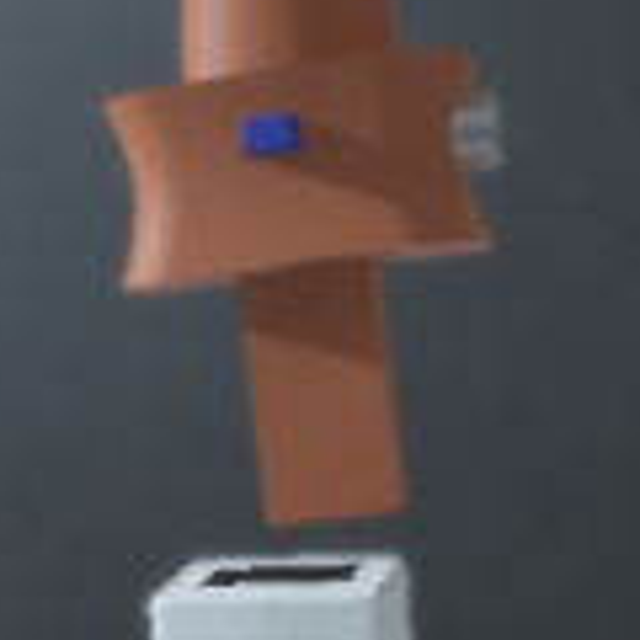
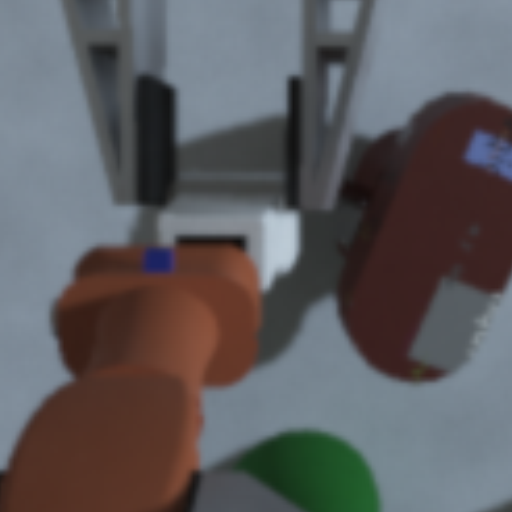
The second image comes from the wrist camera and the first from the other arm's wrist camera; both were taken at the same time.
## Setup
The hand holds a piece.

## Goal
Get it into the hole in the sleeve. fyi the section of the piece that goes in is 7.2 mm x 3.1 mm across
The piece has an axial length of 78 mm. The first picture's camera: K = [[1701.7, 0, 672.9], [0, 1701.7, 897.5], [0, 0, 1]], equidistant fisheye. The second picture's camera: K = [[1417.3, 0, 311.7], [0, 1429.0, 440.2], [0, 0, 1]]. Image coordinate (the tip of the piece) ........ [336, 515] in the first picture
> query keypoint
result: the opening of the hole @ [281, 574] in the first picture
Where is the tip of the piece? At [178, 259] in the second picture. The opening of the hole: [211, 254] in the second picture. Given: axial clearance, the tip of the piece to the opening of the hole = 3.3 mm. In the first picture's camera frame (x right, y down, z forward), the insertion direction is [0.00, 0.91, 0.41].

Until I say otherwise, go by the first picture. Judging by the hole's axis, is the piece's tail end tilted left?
yes

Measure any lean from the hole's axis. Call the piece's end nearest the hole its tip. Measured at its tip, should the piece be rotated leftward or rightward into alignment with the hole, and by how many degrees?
Leftward, 4°

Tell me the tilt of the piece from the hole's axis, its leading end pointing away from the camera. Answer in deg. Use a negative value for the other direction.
-6

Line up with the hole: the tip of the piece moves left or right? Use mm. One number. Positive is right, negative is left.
-3.3

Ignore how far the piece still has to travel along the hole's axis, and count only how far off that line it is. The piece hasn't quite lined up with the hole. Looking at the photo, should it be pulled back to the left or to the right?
It should be pulled back to the left.
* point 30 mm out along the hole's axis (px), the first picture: [258, 32]
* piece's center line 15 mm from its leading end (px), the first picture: [307, 245]
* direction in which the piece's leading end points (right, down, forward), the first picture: [0.08, 0.94, 0.33]
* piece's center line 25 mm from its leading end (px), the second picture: [156, 336]
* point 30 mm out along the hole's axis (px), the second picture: [164, 321]
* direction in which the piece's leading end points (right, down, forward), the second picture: [0.00, -0.41, 0.91]
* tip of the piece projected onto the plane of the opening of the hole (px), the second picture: [183, 253]
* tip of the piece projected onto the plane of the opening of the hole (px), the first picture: [339, 573]
